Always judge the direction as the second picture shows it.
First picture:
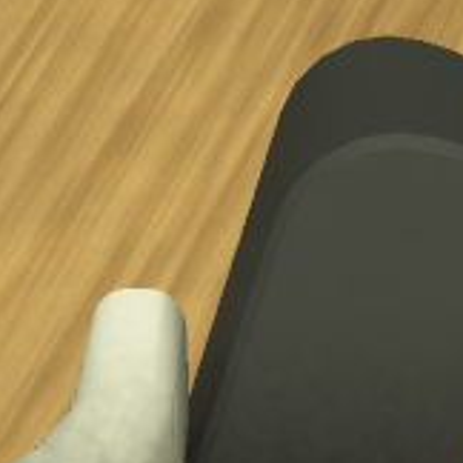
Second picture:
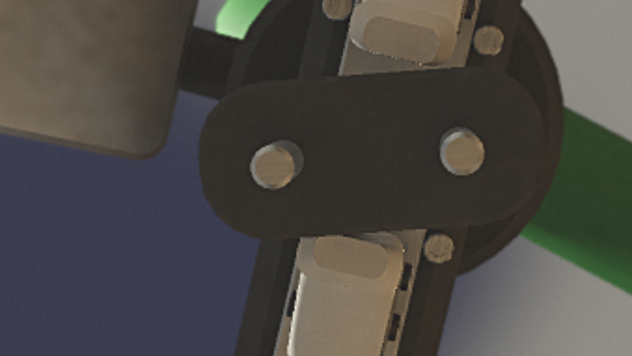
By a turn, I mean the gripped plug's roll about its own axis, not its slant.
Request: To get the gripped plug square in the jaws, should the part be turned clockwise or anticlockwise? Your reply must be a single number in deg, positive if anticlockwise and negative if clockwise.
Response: -17
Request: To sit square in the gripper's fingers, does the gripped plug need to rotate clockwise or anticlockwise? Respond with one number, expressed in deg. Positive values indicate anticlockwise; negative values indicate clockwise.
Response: -17
